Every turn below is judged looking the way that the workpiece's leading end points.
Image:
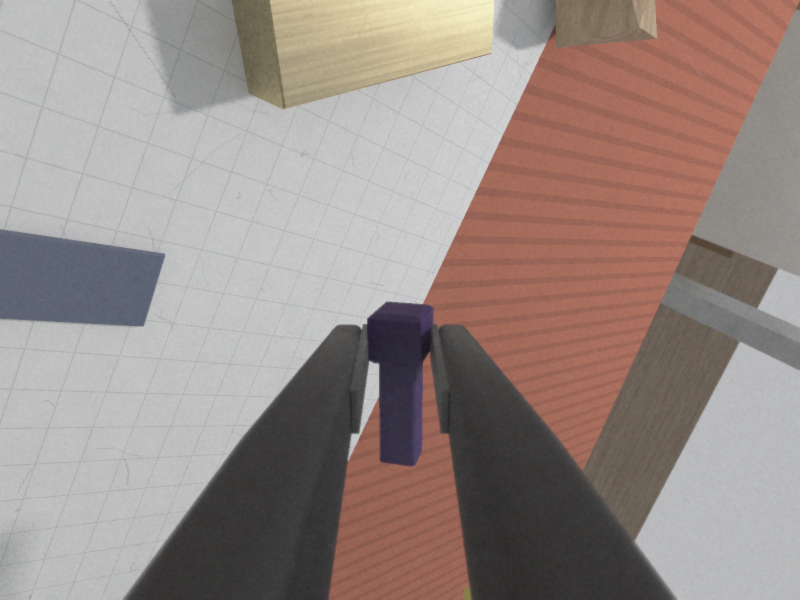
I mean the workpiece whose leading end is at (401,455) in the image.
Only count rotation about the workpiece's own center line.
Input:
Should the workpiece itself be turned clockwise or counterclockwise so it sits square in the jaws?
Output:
Counterclockwise
